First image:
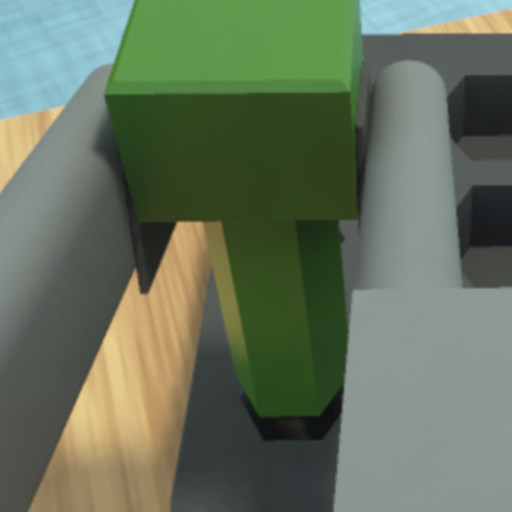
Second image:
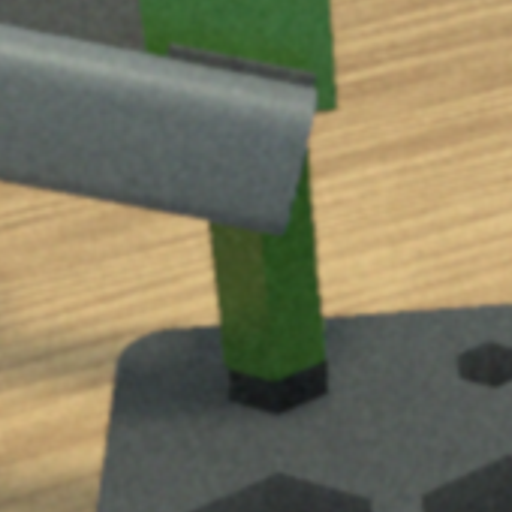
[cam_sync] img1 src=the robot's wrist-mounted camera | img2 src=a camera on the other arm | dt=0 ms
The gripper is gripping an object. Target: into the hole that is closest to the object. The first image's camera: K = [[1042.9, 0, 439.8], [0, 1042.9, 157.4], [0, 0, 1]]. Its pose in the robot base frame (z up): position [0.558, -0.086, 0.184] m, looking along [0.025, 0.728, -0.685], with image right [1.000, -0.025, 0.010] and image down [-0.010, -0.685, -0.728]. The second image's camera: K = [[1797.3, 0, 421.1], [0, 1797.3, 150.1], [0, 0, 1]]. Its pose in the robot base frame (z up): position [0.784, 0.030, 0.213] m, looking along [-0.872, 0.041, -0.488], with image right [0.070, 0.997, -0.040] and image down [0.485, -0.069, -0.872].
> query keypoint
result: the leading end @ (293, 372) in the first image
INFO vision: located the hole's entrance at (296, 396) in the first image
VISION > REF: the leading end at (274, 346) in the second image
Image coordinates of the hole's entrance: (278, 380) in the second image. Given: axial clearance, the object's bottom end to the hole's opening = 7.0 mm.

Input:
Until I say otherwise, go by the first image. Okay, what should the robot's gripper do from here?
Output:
It's lined up and straight, so guide it straight in.
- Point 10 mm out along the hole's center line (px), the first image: (291, 361)
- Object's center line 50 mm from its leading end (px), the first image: (260, 150)
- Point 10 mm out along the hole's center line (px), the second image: (273, 331)
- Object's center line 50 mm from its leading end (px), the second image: (248, 78)
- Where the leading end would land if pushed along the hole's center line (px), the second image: (278, 380)
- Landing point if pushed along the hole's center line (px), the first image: (297, 396)
